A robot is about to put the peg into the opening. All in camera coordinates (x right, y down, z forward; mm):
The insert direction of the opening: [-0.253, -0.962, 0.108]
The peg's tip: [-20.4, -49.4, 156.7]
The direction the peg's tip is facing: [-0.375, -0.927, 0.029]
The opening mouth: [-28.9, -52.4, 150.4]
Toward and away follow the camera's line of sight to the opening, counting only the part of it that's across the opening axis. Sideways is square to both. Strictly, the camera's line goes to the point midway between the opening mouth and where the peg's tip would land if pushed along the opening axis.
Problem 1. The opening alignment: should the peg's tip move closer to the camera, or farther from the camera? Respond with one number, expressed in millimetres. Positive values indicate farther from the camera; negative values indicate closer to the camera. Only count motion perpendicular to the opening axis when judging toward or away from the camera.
-6
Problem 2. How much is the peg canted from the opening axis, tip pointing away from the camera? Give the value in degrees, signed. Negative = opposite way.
-4.0
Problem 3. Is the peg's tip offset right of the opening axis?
Yes
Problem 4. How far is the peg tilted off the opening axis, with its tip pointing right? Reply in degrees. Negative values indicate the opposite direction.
-7.6
